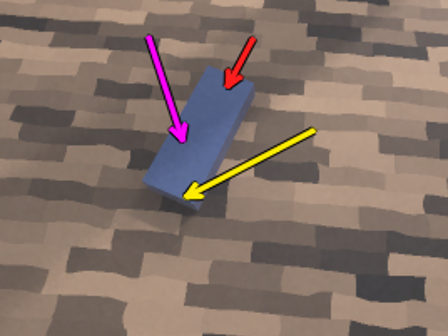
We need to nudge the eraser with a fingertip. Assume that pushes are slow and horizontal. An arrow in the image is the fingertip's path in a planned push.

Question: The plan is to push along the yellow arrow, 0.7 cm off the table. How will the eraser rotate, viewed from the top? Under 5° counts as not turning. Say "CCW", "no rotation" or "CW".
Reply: CW
